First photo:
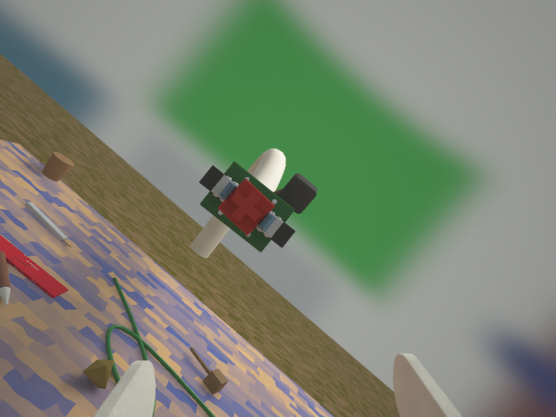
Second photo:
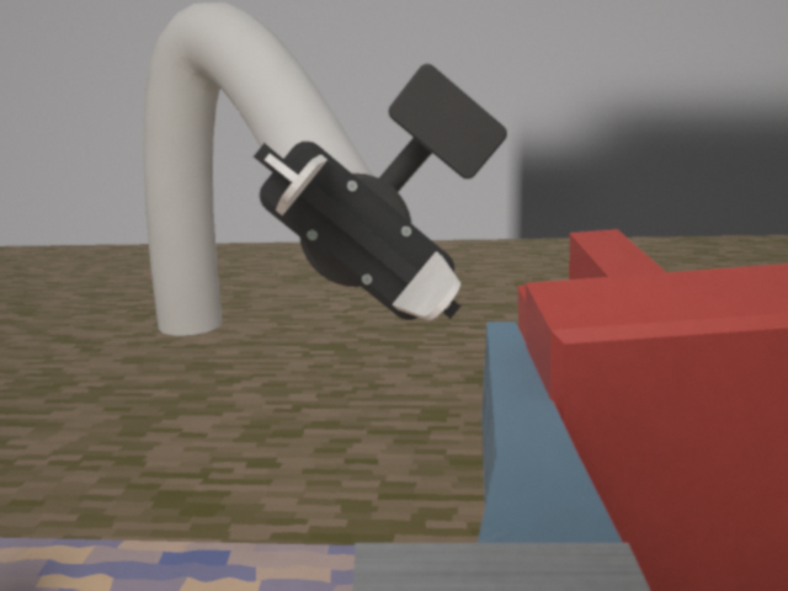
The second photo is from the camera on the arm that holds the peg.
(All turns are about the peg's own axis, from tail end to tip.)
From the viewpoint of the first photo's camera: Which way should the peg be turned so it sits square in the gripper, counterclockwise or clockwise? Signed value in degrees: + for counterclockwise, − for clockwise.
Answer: 4.5
